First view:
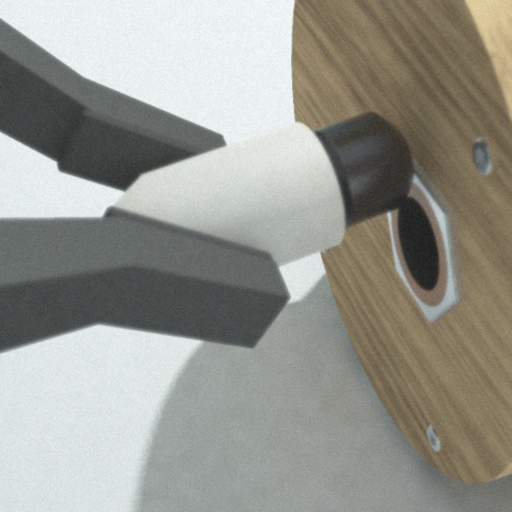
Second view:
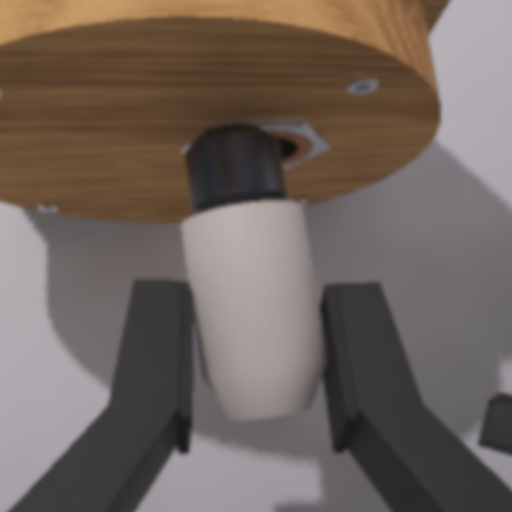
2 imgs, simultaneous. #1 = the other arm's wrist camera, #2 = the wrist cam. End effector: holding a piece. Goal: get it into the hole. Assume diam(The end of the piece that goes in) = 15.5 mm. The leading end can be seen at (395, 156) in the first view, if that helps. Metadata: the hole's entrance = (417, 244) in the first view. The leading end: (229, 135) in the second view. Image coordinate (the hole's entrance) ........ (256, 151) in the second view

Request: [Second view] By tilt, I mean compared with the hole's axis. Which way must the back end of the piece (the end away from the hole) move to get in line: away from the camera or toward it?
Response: Toward it
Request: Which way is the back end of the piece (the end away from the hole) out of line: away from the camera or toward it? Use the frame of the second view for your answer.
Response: Away from the camera
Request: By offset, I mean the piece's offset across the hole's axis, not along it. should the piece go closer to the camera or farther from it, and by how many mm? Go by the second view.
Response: farther from the camera, 14.4 mm
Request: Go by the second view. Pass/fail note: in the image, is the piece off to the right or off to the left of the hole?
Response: Off to the left
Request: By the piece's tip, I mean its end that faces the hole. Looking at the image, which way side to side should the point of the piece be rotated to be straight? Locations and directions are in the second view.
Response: Right
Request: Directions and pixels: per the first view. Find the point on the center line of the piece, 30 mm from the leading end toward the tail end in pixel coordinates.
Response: (218, 220)
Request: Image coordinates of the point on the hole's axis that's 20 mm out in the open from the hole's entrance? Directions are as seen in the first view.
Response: (302, 274)
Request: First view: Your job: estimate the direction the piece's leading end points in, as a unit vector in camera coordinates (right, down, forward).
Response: [0.90, -0.36, 0.23]
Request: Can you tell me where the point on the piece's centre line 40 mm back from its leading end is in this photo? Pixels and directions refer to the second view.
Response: (266, 380)
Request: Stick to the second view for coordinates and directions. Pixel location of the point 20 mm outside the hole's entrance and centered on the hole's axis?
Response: (262, 258)
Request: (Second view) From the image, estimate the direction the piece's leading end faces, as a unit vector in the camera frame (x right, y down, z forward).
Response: [-0.12, -0.93, 0.34]
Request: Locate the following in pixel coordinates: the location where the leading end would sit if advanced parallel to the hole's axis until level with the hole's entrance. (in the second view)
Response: (228, 122)
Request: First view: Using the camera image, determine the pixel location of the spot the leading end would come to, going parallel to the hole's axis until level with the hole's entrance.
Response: (408, 152)
